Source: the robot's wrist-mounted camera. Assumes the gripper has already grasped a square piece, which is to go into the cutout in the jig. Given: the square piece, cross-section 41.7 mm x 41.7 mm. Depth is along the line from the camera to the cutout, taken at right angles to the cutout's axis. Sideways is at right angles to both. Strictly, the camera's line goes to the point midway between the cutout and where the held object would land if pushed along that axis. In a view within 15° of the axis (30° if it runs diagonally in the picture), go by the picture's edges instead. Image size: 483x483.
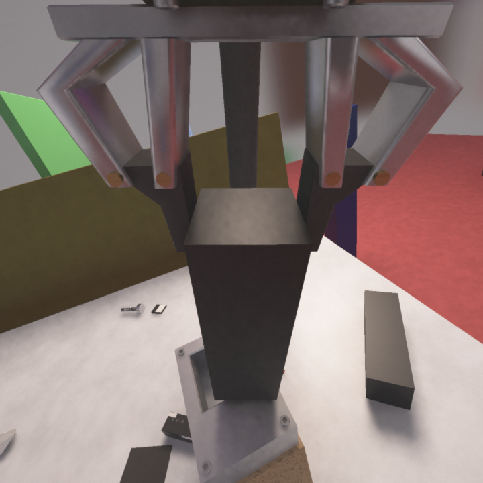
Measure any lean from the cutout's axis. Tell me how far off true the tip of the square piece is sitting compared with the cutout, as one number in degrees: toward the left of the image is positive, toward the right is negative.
9°
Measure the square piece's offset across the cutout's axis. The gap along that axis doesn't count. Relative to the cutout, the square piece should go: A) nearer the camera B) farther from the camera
B
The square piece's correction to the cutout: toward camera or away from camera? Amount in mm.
Away from camera, 12.7 mm.
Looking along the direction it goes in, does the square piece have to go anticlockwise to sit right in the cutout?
Yes
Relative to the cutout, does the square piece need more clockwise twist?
No.
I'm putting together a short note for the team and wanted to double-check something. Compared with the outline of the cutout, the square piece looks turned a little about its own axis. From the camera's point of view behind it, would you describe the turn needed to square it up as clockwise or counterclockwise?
Counterclockwise
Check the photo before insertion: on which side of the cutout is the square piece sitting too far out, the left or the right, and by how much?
The right, 15.7 mm
